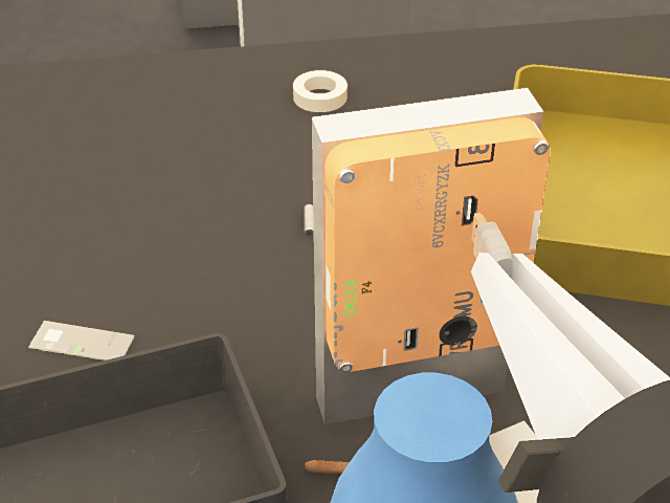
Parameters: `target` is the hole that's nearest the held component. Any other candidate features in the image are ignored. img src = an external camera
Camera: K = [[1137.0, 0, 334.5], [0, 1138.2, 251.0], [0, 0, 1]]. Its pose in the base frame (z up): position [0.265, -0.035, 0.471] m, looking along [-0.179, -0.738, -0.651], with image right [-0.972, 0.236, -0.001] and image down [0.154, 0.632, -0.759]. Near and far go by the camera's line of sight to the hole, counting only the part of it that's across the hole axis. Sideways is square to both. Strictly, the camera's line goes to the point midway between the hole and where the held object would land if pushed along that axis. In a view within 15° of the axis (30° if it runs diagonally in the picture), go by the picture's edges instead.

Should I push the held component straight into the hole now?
Yes. It's lined up and straight, so push it straight in.
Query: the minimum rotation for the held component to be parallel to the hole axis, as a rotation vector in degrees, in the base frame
[0, 0, 0]
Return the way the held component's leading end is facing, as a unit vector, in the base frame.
[0.00, -1.00, 0.00]
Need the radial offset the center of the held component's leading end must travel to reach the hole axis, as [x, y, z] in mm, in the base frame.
[-0.1, 0.0, -0.1]
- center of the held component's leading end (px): (477,225)
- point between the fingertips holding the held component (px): (495,260)
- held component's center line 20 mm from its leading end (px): (493,255)
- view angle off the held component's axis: 44°
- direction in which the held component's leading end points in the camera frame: [-0.23, -0.63, 0.74]
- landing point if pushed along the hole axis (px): (469,210)
